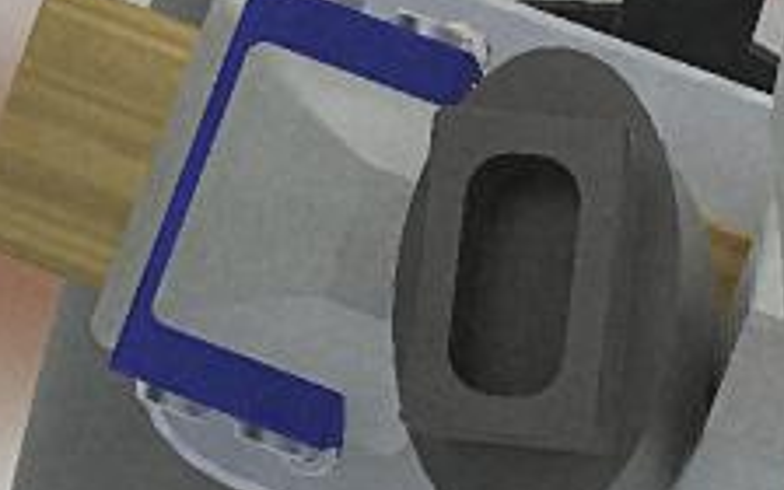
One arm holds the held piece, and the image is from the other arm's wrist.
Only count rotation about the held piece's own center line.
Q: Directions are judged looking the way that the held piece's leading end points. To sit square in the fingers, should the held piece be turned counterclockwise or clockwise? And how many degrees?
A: Counterclockwise, 15°
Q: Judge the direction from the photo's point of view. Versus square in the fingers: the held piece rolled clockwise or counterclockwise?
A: Counterclockwise
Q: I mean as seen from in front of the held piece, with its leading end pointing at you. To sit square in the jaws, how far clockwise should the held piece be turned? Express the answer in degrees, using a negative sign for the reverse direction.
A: 15
